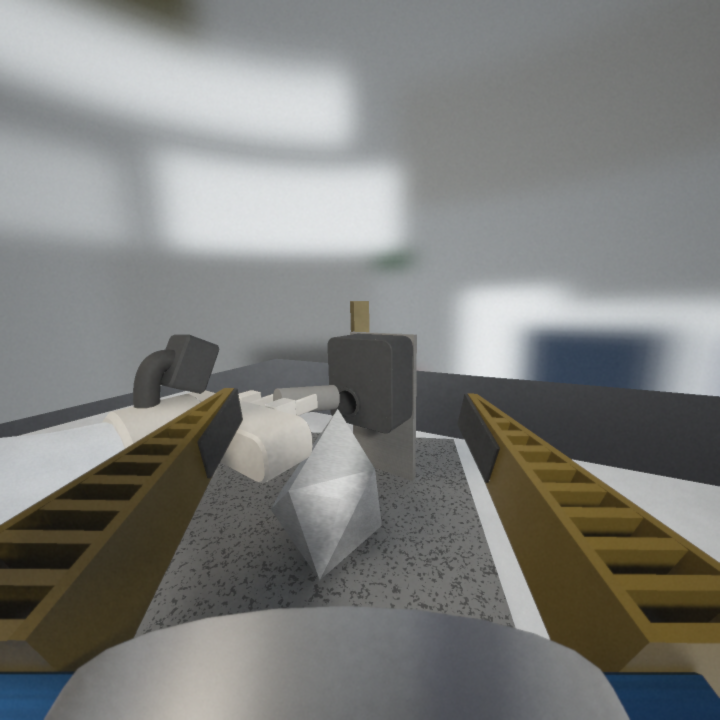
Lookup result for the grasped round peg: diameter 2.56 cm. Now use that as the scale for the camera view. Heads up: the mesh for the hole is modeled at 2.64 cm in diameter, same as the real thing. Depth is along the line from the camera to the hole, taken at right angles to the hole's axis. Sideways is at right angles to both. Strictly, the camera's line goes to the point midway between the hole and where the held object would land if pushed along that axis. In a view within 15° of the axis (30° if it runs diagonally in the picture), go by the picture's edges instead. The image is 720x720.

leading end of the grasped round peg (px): (333, 397)
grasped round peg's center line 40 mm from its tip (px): (298, 400)
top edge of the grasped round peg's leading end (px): (331, 385)
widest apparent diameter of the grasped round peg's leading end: 24 px
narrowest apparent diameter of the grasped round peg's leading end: 13 px
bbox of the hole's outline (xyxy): [337, 390, 356, 414]
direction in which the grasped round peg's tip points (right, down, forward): [0.80, 0.00, 0.60]
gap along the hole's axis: 11.1 mm
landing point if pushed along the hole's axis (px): (339, 394)
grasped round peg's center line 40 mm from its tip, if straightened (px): (305, 408)
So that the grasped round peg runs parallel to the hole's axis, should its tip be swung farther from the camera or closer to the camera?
farther
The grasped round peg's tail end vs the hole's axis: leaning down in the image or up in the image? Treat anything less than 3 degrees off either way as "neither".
up
